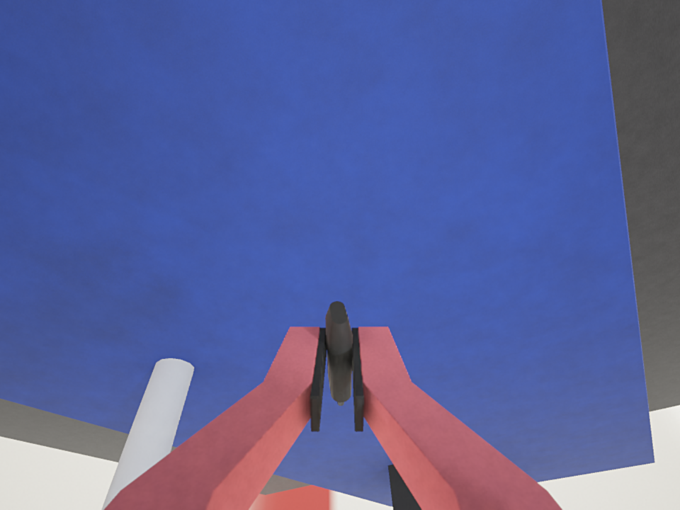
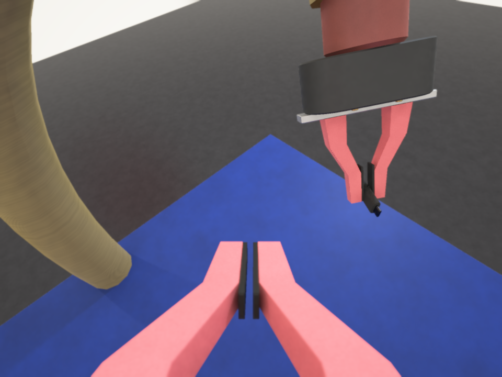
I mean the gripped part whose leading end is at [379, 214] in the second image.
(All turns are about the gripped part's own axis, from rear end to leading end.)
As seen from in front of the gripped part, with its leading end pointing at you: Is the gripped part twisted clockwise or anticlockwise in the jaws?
Clockwise
